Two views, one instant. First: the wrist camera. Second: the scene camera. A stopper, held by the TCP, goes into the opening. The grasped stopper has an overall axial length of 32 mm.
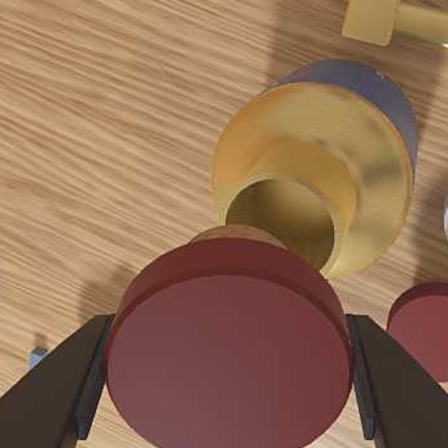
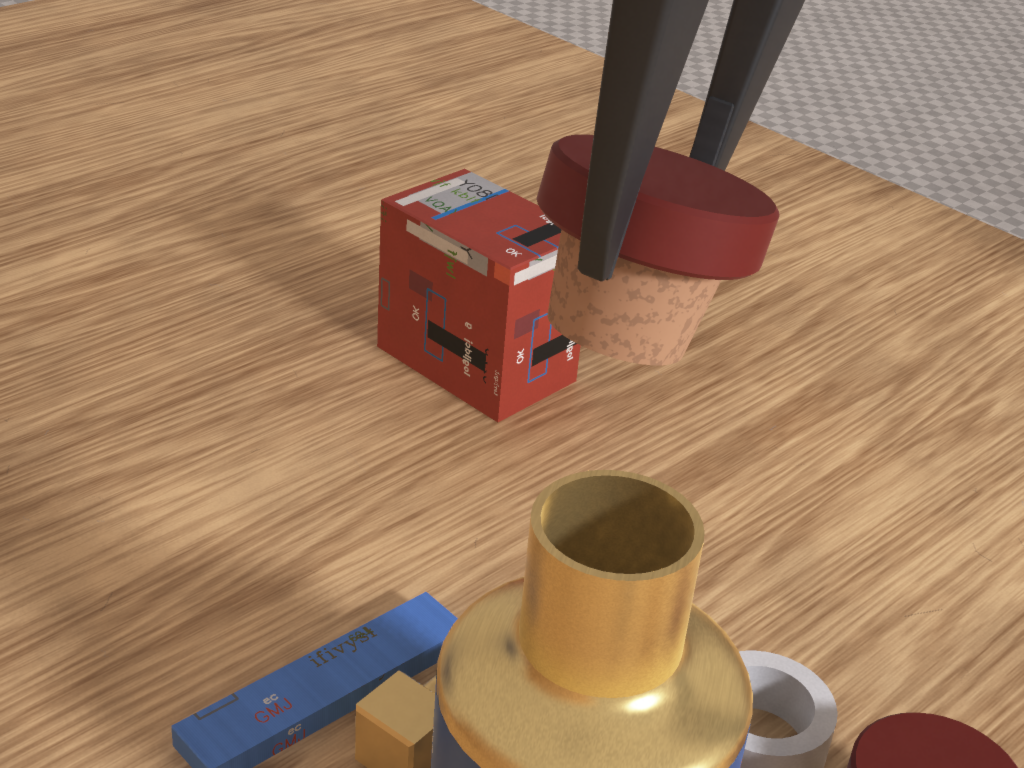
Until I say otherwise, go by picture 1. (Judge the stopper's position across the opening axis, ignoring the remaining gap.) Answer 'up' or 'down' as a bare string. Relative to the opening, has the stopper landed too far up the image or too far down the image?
up

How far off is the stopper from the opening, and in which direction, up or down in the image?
6 mm up

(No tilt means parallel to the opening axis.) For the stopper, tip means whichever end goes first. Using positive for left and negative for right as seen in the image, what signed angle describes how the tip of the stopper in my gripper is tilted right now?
15°

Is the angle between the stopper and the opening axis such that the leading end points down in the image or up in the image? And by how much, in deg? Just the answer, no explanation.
5° up

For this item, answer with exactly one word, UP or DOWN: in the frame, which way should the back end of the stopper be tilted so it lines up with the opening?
UP
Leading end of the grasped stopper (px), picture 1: [234, 280]
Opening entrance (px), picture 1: [278, 232]
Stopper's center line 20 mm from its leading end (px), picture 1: [231, 336]
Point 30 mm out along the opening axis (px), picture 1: [250, 278]
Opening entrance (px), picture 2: [617, 522]
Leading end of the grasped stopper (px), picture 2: [615, 333]
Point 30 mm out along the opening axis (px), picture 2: [635, 401]
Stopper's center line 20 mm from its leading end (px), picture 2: [647, 235]
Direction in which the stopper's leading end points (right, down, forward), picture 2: [-0.26, 0.89, 0.38]
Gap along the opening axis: 43 mm
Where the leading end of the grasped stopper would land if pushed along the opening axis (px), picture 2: [591, 512]
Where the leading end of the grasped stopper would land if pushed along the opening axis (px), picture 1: [279, 213]
